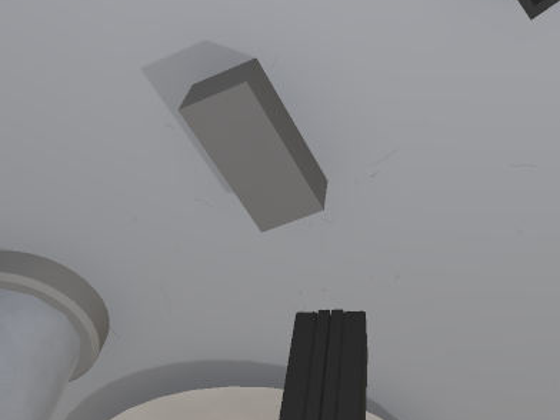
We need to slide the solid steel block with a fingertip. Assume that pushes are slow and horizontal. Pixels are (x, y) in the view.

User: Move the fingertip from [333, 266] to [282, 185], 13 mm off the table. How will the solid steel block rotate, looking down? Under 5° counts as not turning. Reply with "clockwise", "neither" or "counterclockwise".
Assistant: neither
